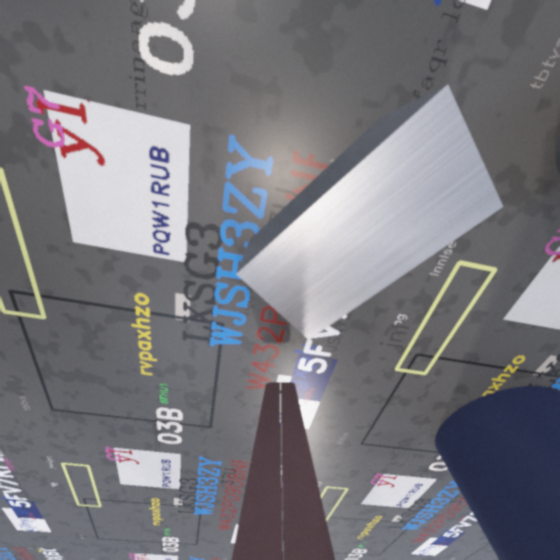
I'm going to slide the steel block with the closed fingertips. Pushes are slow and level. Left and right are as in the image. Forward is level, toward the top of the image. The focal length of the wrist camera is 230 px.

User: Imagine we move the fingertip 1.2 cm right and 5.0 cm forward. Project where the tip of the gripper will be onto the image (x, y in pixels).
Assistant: [314, 284]

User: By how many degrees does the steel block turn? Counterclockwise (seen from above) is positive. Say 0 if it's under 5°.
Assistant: 0
